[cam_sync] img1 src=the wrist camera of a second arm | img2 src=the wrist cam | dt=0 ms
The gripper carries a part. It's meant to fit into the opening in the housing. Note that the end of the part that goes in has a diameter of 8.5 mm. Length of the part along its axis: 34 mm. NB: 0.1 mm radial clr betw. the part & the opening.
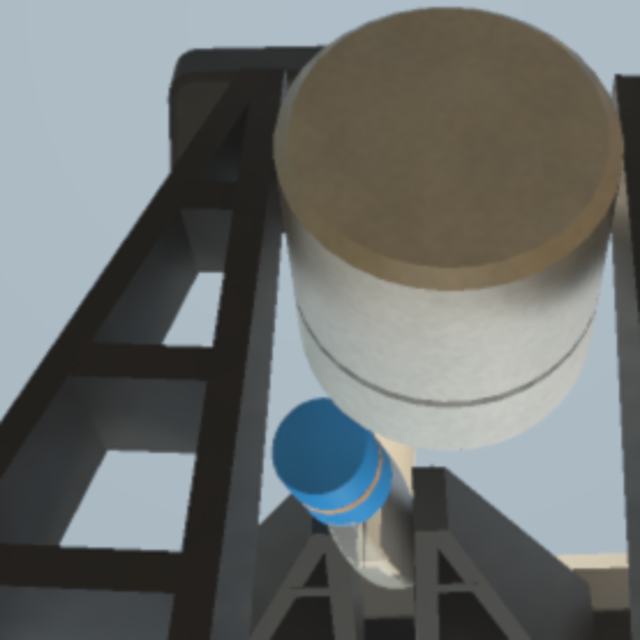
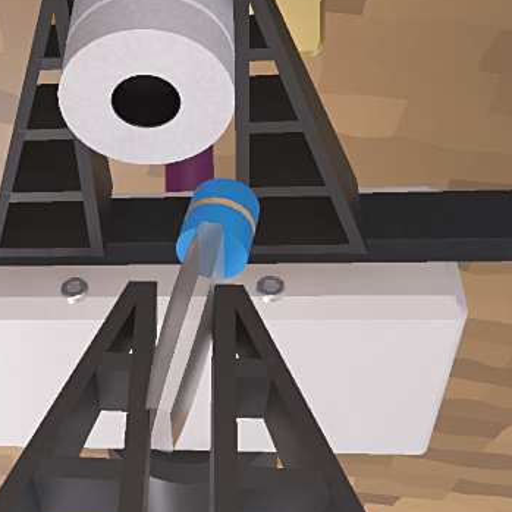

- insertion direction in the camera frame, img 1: [-0.04, -0.65, -0.76]
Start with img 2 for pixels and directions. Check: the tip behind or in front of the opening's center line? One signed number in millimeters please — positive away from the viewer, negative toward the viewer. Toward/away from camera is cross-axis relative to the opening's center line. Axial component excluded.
5.0
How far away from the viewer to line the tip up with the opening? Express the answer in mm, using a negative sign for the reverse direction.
-5.0
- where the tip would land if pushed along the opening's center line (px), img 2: [226, 133]
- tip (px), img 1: [319, 445]
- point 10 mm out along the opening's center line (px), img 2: [141, 156]
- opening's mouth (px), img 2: [145, 102]
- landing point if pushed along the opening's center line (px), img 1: [309, 375]
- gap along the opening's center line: 12.6 mm
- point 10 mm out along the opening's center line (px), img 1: [443, 369]
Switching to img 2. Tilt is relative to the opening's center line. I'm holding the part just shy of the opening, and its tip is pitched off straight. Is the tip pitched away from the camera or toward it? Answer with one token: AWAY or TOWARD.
AWAY
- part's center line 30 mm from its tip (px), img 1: [396, 539]
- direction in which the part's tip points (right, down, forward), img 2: [0.28, -0.69, 0.67]
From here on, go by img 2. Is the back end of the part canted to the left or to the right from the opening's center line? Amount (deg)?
left, 11.5 degrees
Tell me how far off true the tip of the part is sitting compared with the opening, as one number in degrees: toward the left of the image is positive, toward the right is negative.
-11.5°
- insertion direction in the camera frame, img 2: [0.08, -0.77, 0.63]
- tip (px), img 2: [226, 203]
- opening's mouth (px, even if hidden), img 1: [444, 310]
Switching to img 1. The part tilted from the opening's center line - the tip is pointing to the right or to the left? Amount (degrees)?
left, 11.6 degrees
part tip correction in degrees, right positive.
11.6
